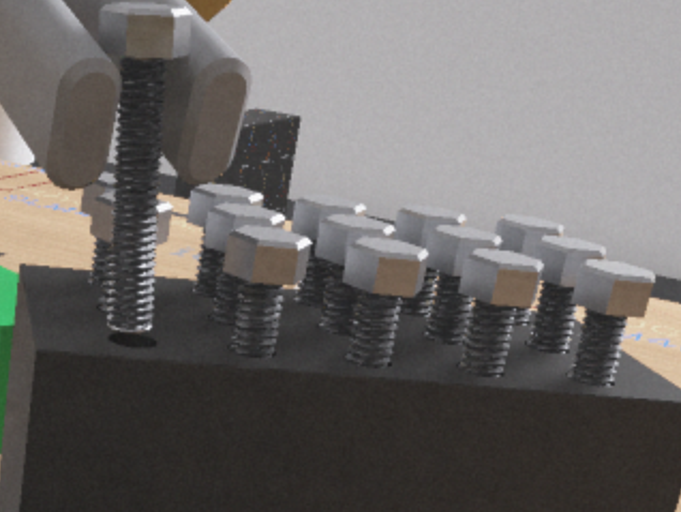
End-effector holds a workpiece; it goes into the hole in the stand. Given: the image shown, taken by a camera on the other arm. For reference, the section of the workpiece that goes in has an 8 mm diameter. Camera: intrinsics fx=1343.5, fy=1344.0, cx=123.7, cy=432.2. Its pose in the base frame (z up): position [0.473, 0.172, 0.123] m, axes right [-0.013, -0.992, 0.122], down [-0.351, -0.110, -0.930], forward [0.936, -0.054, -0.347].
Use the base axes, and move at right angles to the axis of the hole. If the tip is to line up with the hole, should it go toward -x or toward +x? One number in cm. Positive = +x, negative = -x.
0.14

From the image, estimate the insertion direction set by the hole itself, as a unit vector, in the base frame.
[0.00, 0.00, -1.00]

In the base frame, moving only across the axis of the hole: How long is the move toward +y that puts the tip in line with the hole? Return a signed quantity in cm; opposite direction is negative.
-0.09

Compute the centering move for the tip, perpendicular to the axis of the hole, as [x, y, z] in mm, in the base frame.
[1.4, -0.9, 0.0]

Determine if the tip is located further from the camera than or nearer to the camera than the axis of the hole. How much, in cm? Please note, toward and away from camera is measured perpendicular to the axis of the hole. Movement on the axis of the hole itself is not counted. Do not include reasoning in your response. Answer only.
Nearer, 0.15 cm
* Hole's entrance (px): x=132, y=340
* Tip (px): x=129, y=327
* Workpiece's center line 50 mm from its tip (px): x=145, y=20
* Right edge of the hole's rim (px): x=157, y=343
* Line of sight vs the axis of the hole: 73.6°
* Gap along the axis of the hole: 0.27 cm
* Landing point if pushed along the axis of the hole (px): x=127, y=342
